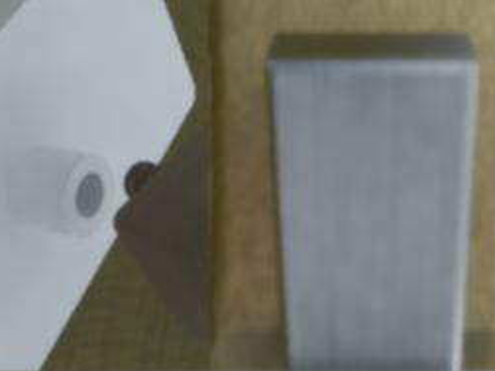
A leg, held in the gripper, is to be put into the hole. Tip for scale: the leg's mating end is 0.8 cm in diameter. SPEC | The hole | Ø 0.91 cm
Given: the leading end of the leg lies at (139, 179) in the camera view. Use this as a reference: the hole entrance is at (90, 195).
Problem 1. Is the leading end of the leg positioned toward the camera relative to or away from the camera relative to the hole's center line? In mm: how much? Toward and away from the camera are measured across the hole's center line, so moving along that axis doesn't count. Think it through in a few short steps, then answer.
Leading end at (139, 179), hole at (90, 195)
Gap along the axis ≈ 10.9 mm
Pushed straight in, it lands at (88, 172)
Its miss has a component of 5.0 px toward the camera
Scale that way ≈ 3.05 px/mm
Offset = 5.0 / 3.05 = 1.6 mm
So: Toward, 1.6 mm

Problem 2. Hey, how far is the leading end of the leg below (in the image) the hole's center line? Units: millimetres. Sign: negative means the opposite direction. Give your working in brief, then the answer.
Leading end at (139, 179), hole at (90, 195)
Gap along the axis ≈ 10.9 mm
Pushed straight in, it lands at (88, 172)
Its miss has a component of 22.5 px up in the image
Scale that way ≈ 5.22 px/mm
Offset = 22.5 / 5.22 = 4.3 mm
So: -4.3

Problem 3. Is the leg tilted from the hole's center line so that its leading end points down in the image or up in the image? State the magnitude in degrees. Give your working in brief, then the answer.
Leading end at (139, 179)
10 mm back along its center line: (175, 195)
If it were straight, that would be at (187, 186)
The difference has a component of 11.0 px down in the image
At about 5.48 px/mm, that's 11.0 / 5.48 = 2.0 mm
Its tail end leans asin(2.0 / 10) = 12° that way, so its leading end points up in the image
So: Up, 12 degrees

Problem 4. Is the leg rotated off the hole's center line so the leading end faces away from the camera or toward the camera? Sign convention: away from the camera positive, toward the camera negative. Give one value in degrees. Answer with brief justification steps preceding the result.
If it were straight, the leg would be seen about 60° from end-on
It's seen about 43° from end-on
Its tail end leans 60 - 43 = 17° toward the camera, so its leading end points away from the camera
So: 17
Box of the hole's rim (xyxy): [75, 172, 103, 218]
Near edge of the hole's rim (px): (76, 193)
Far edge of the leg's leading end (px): (154, 183)
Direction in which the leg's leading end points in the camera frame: [-0.80, -0.30, 0.52]
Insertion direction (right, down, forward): [-0.96, -0.13, 0.25]
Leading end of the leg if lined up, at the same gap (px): (140, 203)
